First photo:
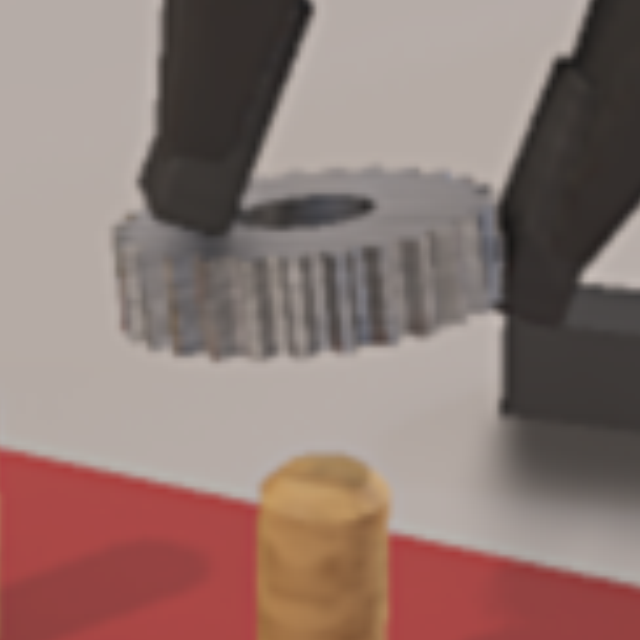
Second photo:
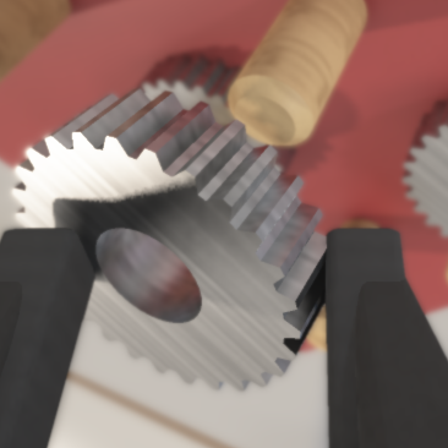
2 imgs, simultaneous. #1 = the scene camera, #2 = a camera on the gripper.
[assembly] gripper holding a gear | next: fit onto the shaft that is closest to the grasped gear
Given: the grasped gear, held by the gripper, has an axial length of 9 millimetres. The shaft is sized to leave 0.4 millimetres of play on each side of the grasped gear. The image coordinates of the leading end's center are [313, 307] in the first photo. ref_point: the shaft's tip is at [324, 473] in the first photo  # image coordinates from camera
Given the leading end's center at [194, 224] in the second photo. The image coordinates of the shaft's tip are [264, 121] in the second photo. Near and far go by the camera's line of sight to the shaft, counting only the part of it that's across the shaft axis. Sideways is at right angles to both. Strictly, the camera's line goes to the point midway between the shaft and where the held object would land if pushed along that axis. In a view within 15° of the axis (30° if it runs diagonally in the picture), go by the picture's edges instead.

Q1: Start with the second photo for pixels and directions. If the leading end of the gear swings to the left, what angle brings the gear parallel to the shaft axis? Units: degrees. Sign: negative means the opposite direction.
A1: 8
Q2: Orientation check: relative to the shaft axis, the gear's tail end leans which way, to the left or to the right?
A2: left
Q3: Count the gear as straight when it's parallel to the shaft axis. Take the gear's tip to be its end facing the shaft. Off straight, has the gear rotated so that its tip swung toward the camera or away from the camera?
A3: Away from the camera
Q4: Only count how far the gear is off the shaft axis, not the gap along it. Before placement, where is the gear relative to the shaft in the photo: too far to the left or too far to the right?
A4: It's too far to the left.
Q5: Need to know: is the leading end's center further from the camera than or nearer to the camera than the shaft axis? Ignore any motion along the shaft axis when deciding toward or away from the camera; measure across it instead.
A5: further
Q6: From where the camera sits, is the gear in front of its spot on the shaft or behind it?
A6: behind
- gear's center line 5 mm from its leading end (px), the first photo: [308, 251]
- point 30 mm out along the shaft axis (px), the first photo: [330, 160]
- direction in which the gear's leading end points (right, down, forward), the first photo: [0.07, 0.97, 0.21]
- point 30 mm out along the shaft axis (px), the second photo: [142, 331]
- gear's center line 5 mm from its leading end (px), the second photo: [168, 254]
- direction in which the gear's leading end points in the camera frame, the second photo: [0.40, -0.55, 0.74]
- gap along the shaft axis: 16.7 mm
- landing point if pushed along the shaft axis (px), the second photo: [254, 123]
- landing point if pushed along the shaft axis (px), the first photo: [310, 479]
